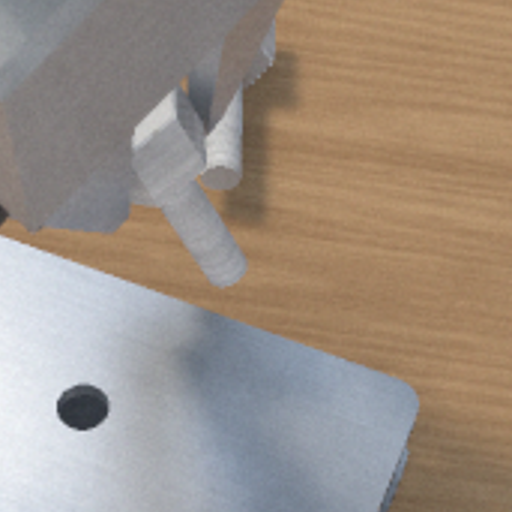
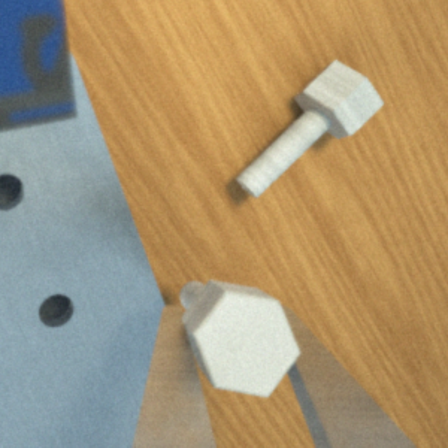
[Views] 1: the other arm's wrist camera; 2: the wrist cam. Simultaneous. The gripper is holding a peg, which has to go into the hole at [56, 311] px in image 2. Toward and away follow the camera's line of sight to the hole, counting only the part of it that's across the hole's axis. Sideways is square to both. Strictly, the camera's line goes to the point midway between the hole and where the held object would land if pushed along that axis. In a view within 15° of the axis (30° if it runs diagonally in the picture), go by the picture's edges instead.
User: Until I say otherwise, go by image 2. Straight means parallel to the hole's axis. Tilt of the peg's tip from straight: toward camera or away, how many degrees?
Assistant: Away, 24°
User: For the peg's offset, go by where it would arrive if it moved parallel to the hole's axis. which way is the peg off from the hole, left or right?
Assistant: right
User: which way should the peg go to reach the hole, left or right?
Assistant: left
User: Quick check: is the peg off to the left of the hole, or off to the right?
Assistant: It's off to the right.
